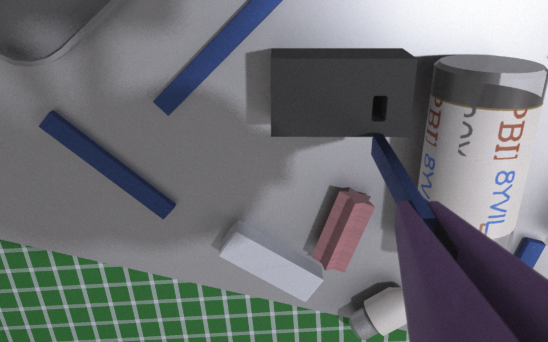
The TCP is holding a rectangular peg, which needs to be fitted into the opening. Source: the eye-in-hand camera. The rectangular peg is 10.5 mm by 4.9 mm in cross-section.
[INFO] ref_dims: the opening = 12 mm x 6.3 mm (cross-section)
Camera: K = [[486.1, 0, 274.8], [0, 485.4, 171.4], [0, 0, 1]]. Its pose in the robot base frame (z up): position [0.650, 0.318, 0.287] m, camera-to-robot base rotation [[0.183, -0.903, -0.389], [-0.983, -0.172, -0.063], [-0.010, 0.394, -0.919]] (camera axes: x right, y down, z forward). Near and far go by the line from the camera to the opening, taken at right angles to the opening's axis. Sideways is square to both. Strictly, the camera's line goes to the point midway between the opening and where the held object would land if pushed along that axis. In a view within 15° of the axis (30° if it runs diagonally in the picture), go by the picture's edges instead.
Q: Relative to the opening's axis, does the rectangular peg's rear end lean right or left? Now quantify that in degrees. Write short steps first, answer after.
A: Leading end at (377, 144)
50 mm back along its center line: (403, 191)
If it were straight, that would be at (401, 191)
The difference has a component of 1.1 px right
At about 2.78 px/mm, that's 1.1 / 2.78 = 0.4 mm
Its rear end leans asin(0.4 / 50) = 0° that way
So: 0°
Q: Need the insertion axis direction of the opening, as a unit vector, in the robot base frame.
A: [0.00, 0.00, -1.00]
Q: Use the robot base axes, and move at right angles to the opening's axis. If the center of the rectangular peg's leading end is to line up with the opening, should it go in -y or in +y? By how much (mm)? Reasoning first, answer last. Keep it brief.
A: Move right ≈ 9.1 mm, along [0.69, -0.72, 0.00]
Move away from the camera ≈ -13.6 mm, along [-0.72, -0.69, 0.00]
y: 9.1 × -0.72 + -13.6 × -0.69 = 2.8 mm
So: 2.8 mm +y
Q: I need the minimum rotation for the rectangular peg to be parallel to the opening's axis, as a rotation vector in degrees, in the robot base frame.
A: [-1, 0, 0]
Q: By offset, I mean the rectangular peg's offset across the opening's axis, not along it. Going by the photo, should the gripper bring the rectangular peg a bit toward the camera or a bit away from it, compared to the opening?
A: A bit toward the camera, 13.6 mm.
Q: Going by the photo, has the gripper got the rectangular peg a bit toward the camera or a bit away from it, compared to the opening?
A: A bit away from the camera, 13.6 mm.
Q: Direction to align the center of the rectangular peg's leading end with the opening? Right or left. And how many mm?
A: 9.1 mm right
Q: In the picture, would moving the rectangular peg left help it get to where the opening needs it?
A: No
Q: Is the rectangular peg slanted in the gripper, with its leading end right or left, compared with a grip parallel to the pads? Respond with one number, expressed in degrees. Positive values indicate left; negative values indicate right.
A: 0
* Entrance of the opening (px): (379, 108)
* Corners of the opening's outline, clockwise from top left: (373, 95), (387, 95), (385, 121), (371, 121)
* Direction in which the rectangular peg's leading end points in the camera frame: [0.00, -0.39, 0.92]
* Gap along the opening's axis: 2.2 mm
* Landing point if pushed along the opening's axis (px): (376, 142)
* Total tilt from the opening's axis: 1°
